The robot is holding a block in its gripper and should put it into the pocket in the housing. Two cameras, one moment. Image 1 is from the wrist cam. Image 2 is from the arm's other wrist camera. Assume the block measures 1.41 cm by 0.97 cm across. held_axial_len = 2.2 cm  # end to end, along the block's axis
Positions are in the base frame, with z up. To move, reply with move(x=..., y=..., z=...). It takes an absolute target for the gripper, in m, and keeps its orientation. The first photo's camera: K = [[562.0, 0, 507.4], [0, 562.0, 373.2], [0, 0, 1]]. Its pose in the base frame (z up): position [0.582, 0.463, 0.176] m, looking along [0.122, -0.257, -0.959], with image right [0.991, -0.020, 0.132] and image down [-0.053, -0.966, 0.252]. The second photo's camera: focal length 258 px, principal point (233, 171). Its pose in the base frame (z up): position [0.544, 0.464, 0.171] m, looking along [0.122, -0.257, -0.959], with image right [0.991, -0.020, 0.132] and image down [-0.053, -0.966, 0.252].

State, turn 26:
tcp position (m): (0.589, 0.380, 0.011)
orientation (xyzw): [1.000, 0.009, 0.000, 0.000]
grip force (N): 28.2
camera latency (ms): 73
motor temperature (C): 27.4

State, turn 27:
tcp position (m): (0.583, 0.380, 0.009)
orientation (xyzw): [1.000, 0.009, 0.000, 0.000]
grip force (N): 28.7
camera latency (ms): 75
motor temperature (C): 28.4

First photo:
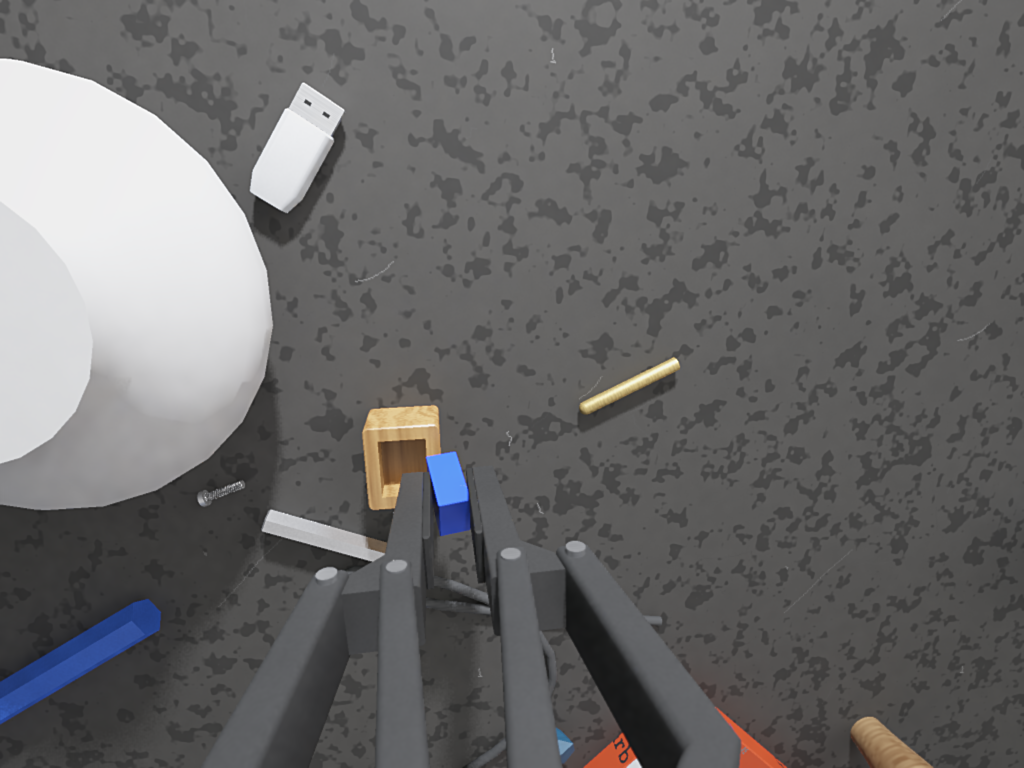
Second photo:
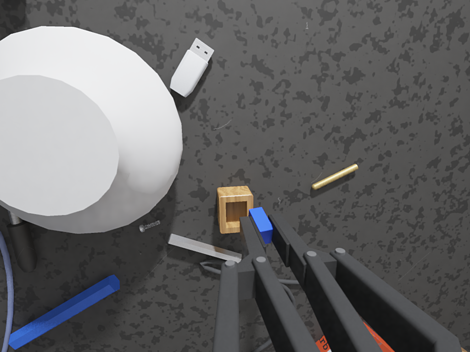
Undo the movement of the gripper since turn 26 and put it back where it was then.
move(x=0.589, y=0.380, z=0.011)

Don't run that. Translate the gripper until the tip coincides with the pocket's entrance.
move(x=0.570, y=0.380, z=0.006)
